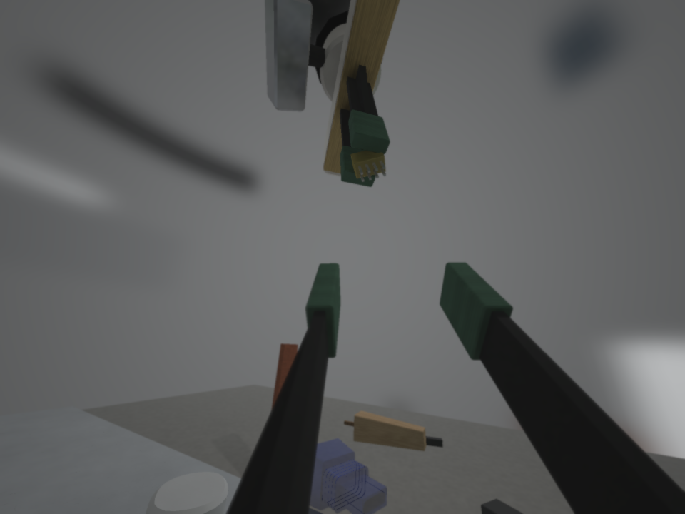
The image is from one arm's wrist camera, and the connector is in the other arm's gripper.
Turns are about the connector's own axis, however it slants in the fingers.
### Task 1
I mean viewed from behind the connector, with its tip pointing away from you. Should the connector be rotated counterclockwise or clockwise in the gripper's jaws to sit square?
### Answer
Counterclockwise
